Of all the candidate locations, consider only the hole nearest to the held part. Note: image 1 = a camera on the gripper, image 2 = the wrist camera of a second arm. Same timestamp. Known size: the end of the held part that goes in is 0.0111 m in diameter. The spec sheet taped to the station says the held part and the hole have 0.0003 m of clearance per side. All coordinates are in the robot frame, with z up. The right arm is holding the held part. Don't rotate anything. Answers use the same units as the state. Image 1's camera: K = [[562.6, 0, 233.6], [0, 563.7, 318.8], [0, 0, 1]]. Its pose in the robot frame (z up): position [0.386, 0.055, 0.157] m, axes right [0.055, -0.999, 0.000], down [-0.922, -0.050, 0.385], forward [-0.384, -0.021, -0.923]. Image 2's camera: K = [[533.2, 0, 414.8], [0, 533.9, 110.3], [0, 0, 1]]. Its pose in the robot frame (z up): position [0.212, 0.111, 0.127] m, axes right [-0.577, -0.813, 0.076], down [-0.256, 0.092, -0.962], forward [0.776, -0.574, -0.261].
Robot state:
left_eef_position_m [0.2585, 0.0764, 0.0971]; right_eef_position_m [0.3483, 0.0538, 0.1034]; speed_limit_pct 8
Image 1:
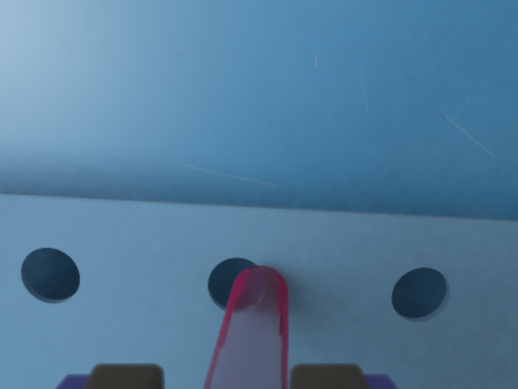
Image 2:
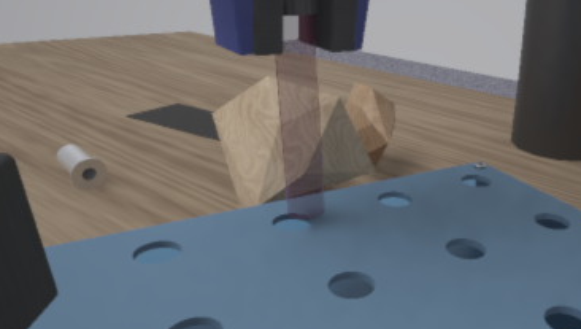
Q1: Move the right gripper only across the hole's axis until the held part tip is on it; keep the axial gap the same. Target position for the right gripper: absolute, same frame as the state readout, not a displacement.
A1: [0.3484, 0.0584, 0.1034]
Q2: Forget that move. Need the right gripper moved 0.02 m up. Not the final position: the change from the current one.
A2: [0.0000, 0.0000, 0.0200]
